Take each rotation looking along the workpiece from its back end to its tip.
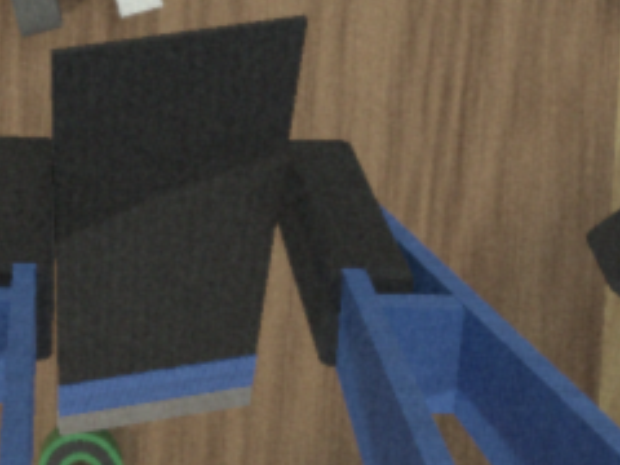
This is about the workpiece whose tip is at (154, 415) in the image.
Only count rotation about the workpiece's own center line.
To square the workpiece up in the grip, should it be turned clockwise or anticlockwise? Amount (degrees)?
Clockwise, 10.7°
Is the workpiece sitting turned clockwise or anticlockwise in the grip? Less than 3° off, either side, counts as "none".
Anticlockwise
